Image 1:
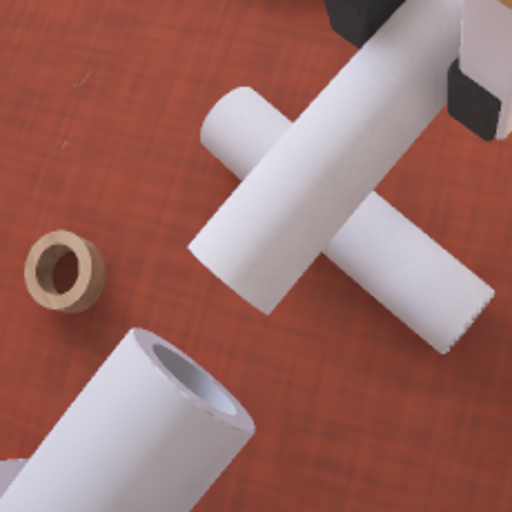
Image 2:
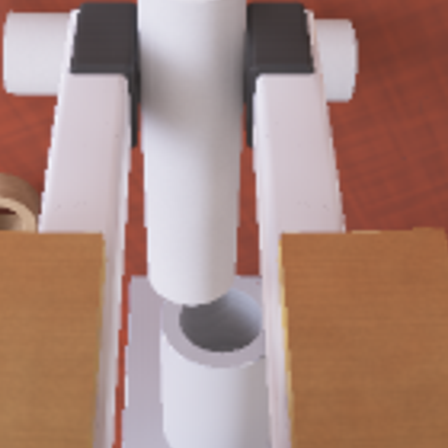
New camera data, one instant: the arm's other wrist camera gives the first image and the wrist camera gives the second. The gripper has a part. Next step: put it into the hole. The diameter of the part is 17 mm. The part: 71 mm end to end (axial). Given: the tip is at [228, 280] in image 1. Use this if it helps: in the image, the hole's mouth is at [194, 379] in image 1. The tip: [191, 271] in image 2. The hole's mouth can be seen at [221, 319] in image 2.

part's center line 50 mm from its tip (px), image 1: [424, 53]
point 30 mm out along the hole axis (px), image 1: [312, 235]
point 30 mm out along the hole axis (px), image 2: [224, 221]
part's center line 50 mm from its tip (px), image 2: [191, 73]
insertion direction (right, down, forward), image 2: [0.00, 0.81, 0.58]
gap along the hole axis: 0.0157 m
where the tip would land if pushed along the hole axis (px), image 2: [191, 319]
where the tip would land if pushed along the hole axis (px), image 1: [168, 354]

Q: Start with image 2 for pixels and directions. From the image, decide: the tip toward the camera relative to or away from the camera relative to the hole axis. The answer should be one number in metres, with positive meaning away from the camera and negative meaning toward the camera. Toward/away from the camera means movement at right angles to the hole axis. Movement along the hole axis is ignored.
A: -0.0002
